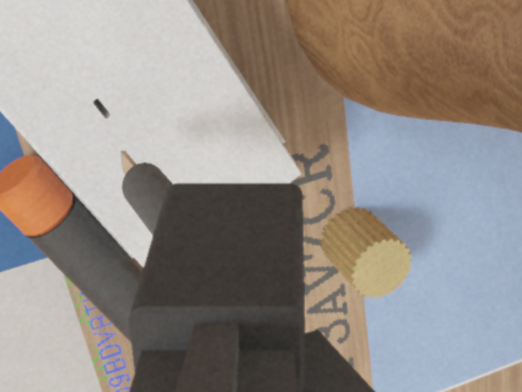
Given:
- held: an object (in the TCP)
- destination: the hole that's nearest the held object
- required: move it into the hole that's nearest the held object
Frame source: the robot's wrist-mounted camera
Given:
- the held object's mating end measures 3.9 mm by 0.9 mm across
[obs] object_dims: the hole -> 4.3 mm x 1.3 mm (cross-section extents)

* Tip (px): (123, 160)
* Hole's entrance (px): (101, 108)
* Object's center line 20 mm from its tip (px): (159, 204)
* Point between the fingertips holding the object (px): (238, 293)
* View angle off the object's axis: 24 degrees
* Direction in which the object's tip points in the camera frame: [-0.42, -0.45, 0.79]
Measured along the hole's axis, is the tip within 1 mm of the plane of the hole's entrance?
No
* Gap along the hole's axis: 17 mm
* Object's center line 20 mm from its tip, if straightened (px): (154, 209)
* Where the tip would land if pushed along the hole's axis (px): (102, 126)
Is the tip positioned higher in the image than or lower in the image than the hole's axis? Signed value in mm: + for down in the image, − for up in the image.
3
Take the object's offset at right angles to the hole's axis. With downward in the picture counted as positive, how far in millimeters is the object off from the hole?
+3 mm
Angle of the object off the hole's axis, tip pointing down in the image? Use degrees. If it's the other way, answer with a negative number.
2
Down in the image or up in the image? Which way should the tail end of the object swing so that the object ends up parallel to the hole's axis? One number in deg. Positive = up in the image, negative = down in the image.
-2
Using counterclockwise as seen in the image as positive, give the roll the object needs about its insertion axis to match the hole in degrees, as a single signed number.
31
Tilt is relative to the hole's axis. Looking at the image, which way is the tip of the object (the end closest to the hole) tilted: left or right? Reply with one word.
left
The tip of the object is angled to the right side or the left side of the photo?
It is angled to the left side.
